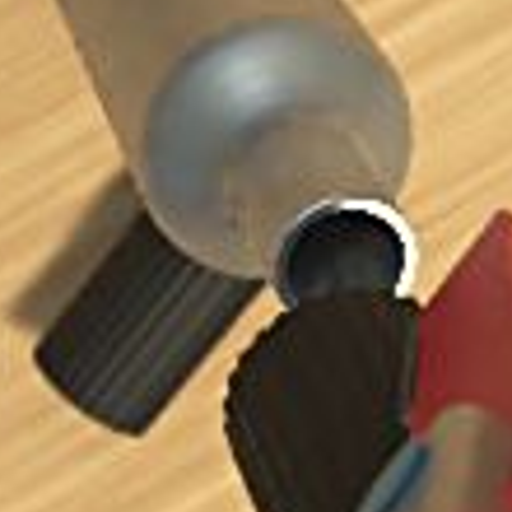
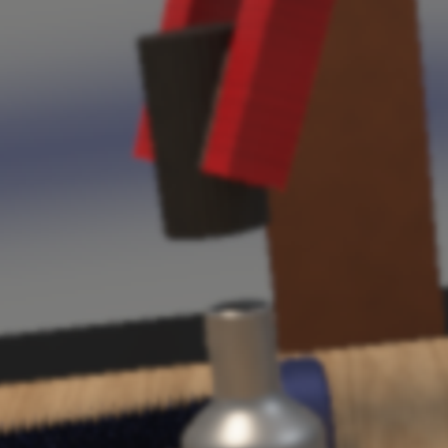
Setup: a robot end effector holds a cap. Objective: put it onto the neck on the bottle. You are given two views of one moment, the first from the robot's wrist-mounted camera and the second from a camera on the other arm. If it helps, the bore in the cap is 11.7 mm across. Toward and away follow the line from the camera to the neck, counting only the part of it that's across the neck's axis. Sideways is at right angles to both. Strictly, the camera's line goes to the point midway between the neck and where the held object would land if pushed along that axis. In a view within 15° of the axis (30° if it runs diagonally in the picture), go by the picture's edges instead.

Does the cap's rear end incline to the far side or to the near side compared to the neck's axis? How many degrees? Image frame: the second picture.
1 degree to the far side
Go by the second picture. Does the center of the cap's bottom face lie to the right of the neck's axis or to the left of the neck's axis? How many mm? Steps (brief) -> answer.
Leading end at [217, 228], neck at [238, 306]
Gap along the axis ≈ 11.5 mm
Pushed straight on, it lands at [226, 301]
Its miss has a component of 11.3 px left
Scale that way ≈ 6.42 px/mm
Offset = 11.3 / 6.42 = 1.8 mm
Final answer: 1.8 mm left
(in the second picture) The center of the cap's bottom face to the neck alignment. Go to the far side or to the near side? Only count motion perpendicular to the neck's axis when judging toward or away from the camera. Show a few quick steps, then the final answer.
The second picture: leading end at [217, 228], neck at [238, 306]
The first picture: leading end at [346, 398], neck at [346, 265]
Let g be the gap along the axis, d the offset away from the second picture's camera, and s the offset to the right in the second picture
s ≈ -1.8 mm
In the second picture it looks 12.3 mm out along the axis: 0.97 g + 0.22 d = 12.3
In the first picture it looks -4.6 mm across the axis (right is positive): -1.0 d - 0.04 s = -4.6
Solving: g = 11.6 mm, d = 4.7 mm
Final answer: near side
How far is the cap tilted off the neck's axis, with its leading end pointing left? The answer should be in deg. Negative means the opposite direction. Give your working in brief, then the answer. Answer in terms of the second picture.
Leading end at [217, 228]
30 mm back along its center line: [191, 32]
If it were straight, that would be at [195, 32]
The difference has a component of 4.0 px left
At about 6.62 px/mm, that's 4.0 / 6.62 = 0.6 mm
Its rear end leans asin(0.6 / 30) = 1° that way, so its leading end points right
Final answer: -1
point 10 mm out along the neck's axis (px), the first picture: [386, 331]
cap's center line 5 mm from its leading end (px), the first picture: [366, 437]
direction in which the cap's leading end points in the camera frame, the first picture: [-0.32, -0.54, 0.78]
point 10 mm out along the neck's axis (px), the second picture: [230, 243]
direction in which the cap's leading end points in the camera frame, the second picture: [0.13, 0.95, 0.27]
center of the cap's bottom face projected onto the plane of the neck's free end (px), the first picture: [303, 318]
